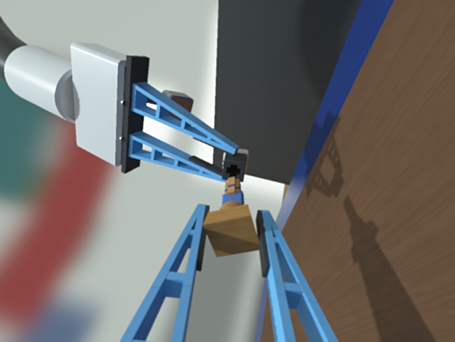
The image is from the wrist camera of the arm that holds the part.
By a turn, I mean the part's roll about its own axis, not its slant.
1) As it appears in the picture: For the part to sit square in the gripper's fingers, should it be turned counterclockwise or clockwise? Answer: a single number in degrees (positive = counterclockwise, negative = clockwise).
-21
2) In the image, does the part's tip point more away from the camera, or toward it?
away
